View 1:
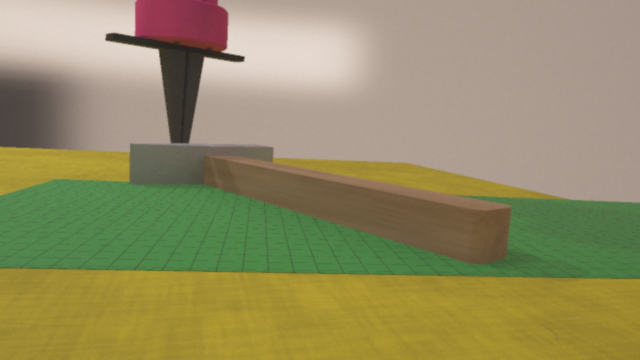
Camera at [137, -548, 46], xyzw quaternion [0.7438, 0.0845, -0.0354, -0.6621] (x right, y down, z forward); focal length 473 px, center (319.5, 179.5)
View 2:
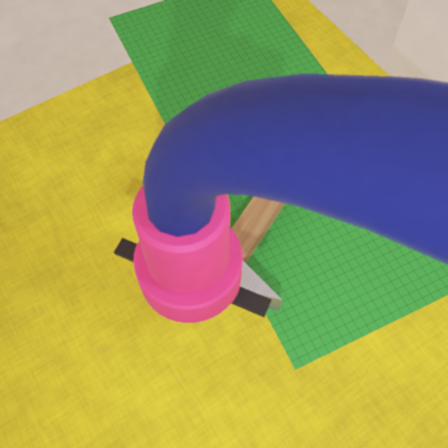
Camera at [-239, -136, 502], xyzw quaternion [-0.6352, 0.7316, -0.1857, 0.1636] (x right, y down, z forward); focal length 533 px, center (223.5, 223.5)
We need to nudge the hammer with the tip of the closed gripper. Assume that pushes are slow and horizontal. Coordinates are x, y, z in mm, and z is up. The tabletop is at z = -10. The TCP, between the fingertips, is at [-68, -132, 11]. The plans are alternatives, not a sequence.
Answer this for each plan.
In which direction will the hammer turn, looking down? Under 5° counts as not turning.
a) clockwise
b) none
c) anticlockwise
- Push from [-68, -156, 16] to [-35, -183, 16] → c
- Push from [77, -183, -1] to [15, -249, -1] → a
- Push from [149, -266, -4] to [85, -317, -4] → a
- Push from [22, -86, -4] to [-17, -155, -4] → c
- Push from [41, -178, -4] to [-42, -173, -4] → a
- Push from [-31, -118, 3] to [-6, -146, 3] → a
